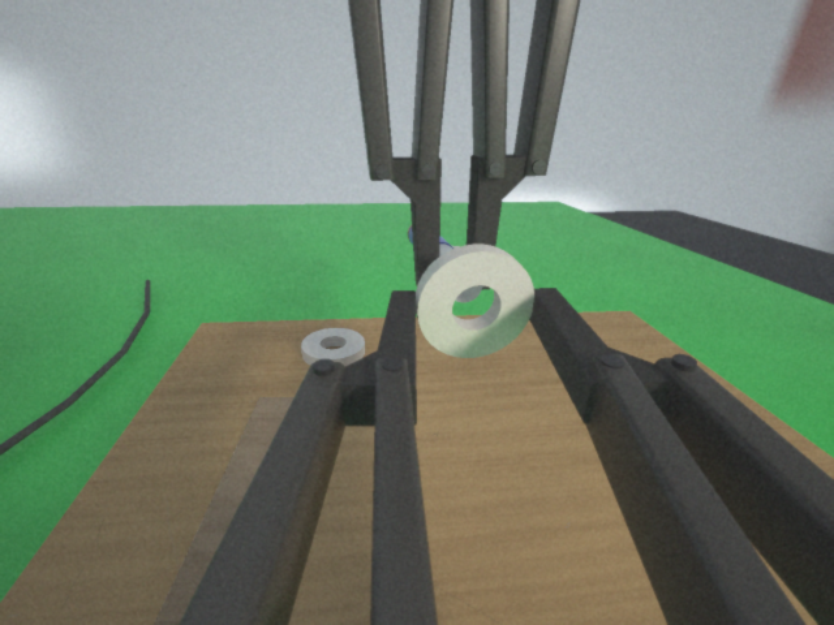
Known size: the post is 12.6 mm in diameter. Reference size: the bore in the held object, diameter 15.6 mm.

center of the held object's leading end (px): [470, 298]
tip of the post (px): [465, 285]
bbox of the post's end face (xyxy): [447, 267, 482, 302]
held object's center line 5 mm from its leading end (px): [475, 305]
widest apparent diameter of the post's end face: 37 px
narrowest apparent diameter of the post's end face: 33 px
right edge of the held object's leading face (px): [525, 296]
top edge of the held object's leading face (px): [476, 243]
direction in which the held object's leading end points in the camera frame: [-0.13, -0.46, 0.88]
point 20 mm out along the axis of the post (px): [482, 304]
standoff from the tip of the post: 9.8 mm
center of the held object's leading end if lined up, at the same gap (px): [472, 294]
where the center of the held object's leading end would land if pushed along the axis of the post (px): [463, 289]
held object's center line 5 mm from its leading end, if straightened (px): [475, 303]

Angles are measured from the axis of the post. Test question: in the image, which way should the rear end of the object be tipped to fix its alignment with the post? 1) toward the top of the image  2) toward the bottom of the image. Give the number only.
1

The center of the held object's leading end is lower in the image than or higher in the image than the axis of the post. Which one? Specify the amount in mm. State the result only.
lower, 1.4 mm
